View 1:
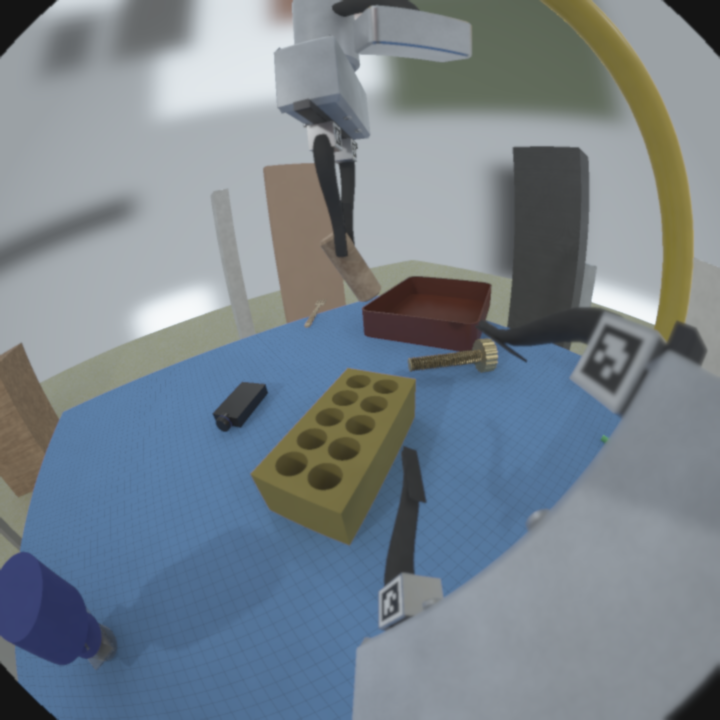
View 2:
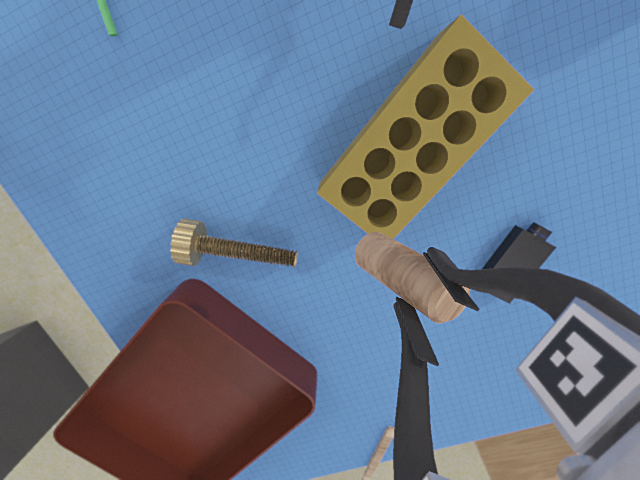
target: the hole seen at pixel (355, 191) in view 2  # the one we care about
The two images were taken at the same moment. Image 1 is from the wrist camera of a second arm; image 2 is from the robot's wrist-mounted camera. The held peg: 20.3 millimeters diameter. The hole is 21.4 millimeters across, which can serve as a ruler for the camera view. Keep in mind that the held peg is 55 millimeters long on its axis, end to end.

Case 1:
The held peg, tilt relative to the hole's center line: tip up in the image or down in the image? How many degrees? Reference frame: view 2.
1.3° up
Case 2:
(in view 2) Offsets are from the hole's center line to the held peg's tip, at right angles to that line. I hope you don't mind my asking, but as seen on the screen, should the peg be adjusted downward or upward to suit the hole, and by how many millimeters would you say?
Upward, 14.7 mm
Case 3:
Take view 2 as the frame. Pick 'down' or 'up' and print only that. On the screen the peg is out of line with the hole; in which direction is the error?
down
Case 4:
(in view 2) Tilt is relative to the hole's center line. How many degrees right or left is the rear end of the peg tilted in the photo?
27.8° right.
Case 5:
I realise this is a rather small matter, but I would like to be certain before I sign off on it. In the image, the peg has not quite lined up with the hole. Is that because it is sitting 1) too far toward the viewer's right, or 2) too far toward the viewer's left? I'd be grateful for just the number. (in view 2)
1
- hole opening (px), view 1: (385, 386)
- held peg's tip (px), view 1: (371, 295)
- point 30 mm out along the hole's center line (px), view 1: (384, 354)
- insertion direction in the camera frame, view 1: [0.08, 0.87, 0.48]
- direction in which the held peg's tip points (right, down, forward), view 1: [0.53, 0.69, 0.48]
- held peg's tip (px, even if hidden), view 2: (369, 249)
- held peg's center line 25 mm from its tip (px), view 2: (401, 269)
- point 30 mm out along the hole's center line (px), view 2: (358, 201)
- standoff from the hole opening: 73.8 mm
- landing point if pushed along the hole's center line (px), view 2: (359, 212)
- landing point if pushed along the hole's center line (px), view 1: (376, 378)
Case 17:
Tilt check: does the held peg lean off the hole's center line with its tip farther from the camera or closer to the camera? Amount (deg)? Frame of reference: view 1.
6.6° farther
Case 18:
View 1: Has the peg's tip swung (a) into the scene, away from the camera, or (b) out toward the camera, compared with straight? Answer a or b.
a
